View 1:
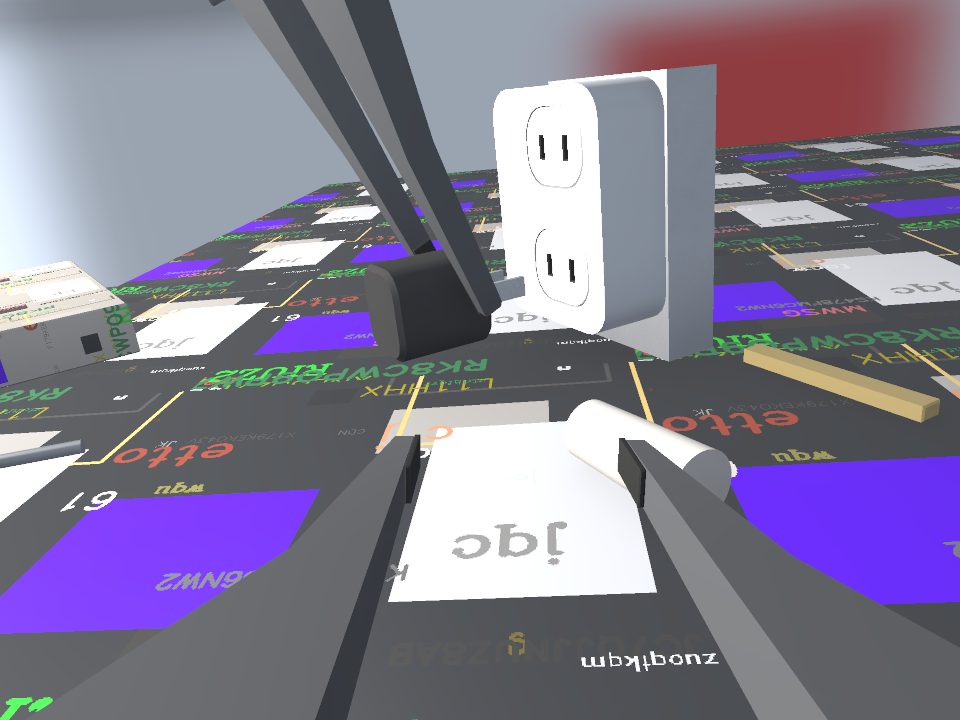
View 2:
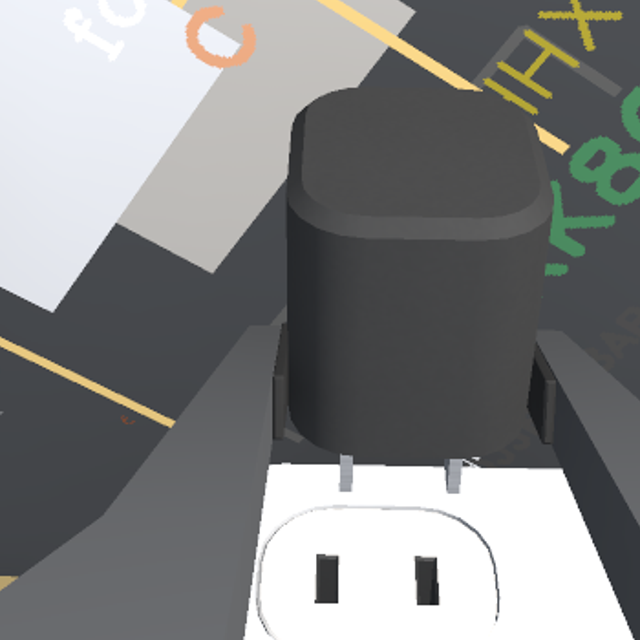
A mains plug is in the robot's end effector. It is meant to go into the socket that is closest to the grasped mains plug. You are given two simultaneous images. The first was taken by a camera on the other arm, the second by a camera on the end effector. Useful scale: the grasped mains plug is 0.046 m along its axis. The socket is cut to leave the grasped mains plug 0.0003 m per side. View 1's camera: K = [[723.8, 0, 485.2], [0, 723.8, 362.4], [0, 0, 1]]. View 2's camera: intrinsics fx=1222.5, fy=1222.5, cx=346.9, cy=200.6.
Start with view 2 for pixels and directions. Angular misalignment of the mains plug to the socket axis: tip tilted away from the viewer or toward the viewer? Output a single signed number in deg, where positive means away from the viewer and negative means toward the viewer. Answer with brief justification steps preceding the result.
If it were straight, the mains plug would be seen about 44° from end-on
It's seen about 44° from end-on
Its tail end leans 44 - 44 = 0°
Answer: 0

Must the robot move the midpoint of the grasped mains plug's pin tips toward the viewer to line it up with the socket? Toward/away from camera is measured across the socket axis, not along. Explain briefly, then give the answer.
View 2: tip at (398, 475), socket at (377, 579)
View 1: tip at (513, 282), socket at (560, 267)
Let g be the gap along the axis, d the offset away from view 2's camera, and s the offset to the right in view 2
s ≈ 2.0 mm
In view 2 it looks 12.1 mm out along the axis: 0.64 g + 0.77 d - 0.01 s = 12.1
In view 1 it looks 0.9 mm across the axis (down is positive): 0.94 d - 0.34 s = 0.9
Solving: g = 16.9 mm, d = 1.7 mm
Answer: Yes

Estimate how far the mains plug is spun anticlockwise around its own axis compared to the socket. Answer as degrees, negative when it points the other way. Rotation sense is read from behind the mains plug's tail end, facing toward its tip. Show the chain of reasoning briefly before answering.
Across its tip, its midline runs from (339, 474) to (457, 476)
Matched to the socket, that would run from (339, 474) to (457, 476)
So it's rolled about 0°
Answer: 0

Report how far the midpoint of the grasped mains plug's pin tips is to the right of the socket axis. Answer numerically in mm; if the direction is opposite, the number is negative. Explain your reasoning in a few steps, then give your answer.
Tip at (398, 475), socket at (377, 579)
Gap along the axis ≈ 17.0 mm
Pushed straight in, it lands at (392, 569)
Its miss has a component of 15.4 px to the right
Scale that way ≈ 7.83 px/mm
Offset = 15.4 / 7.83 = 2.0 mm
Answer: 2.0
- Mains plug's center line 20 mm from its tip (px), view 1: (459, 295)
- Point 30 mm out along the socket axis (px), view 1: (481, 286)
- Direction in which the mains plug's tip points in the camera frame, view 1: [0.87, -0.25, 0.43]
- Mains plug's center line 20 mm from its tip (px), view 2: (406, 347)
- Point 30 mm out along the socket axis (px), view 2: (385, 404)
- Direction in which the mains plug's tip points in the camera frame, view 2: [-0.02, 0.83, 0.55]
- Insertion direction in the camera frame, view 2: [-0.02, 0.83, 0.55]
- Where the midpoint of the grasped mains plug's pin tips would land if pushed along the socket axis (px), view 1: (557, 271)
